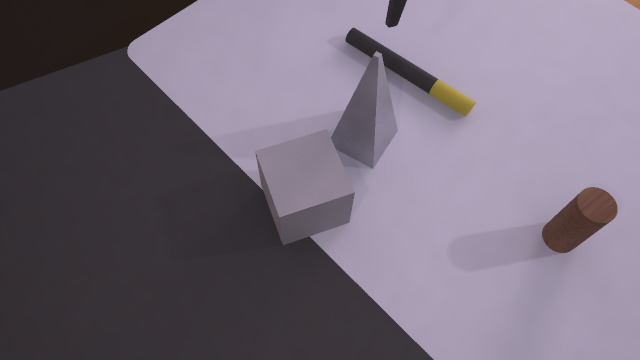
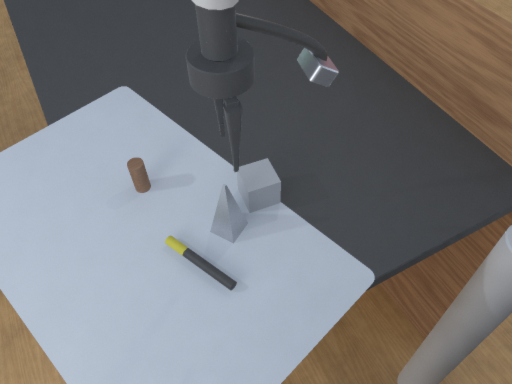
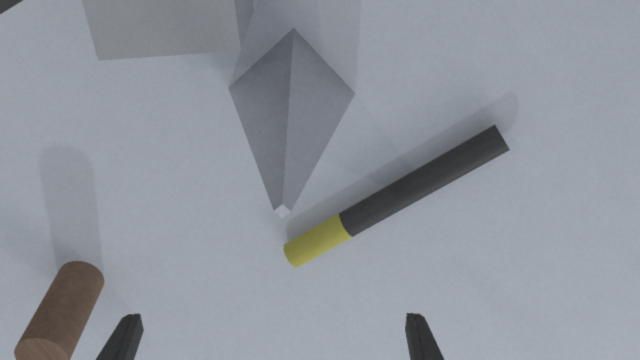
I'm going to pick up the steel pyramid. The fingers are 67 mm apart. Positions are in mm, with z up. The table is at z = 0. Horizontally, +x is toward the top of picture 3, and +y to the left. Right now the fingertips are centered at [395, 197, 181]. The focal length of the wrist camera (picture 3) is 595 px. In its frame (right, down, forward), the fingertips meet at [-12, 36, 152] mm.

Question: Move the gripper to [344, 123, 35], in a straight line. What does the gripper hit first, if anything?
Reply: Nothing

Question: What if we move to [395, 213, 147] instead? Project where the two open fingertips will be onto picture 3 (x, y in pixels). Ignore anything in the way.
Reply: [118, 240] and [339, 240]

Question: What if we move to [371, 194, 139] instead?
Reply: [194, 283] and [393, 283]

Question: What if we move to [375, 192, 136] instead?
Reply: [199, 269] and [398, 269]

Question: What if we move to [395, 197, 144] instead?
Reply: [171, 235] and [389, 235]
